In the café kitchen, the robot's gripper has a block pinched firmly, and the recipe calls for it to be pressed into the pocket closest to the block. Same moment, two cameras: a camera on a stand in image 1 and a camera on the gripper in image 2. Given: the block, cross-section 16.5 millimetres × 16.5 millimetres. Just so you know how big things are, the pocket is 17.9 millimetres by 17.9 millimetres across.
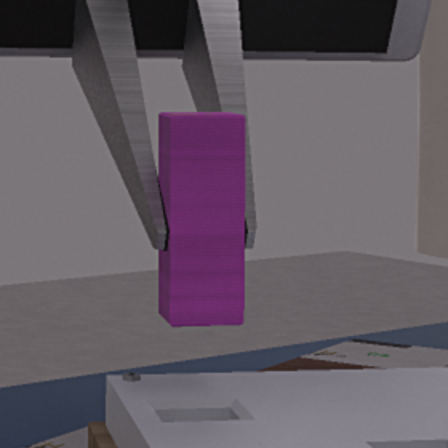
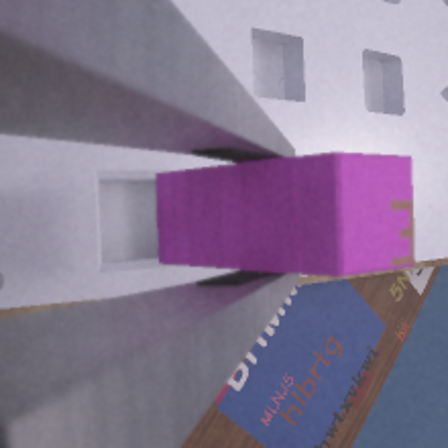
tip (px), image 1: (200, 320)
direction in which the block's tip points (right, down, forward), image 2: [-0.65, 0.01, 0.76]
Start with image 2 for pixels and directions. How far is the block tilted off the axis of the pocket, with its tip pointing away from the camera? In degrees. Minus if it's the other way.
0
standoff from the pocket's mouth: 20.4 mm
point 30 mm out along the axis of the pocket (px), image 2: (225, 216)
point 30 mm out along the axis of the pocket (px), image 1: (201, 278)
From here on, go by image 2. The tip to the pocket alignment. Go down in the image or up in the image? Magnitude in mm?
0.0 mm
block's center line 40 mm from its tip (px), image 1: (201, 141)
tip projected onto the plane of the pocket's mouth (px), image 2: (138, 219)
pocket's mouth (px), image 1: (199, 409)
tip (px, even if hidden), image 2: (192, 217)
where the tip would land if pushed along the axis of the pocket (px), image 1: (199, 409)
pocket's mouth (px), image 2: (140, 219)
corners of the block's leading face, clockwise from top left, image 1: (160, 315), (227, 313), (241, 325), (172, 327)
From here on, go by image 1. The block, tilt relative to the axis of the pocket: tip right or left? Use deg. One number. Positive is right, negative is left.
1
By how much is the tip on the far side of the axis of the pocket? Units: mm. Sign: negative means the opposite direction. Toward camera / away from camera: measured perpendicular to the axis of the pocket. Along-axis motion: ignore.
0.4
